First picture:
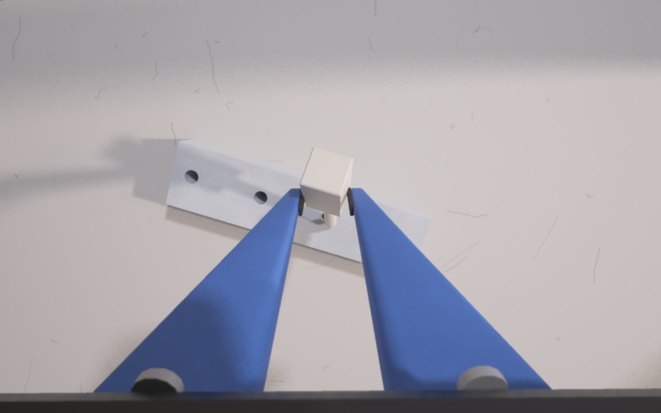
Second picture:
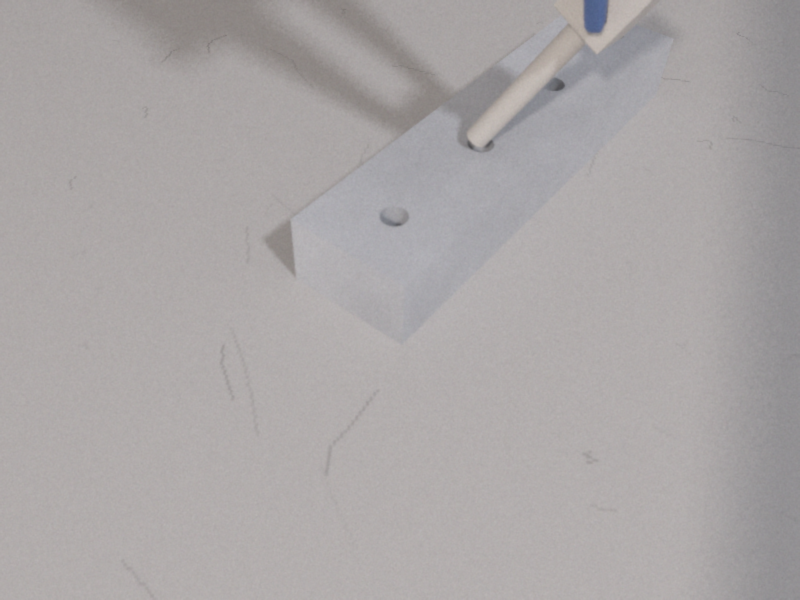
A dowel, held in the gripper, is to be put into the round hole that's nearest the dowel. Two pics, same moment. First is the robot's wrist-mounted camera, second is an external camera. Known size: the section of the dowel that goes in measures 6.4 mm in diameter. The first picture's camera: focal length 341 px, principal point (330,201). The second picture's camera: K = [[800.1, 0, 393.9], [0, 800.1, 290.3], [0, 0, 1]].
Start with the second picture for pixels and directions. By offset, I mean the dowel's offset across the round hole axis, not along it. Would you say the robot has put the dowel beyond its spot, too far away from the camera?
No
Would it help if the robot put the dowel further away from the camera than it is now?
Yes
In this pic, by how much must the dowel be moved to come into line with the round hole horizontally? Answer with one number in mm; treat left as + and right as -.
-1.5 mm
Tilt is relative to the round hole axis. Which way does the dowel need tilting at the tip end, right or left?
Right
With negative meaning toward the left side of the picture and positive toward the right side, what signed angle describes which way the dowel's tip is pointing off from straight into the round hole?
-30°
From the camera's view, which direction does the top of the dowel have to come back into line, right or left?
Left
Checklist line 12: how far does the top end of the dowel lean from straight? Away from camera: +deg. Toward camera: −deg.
-6°
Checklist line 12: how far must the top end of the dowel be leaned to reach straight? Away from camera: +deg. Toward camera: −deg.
6°
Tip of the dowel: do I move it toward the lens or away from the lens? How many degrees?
Toward the lens, 6°
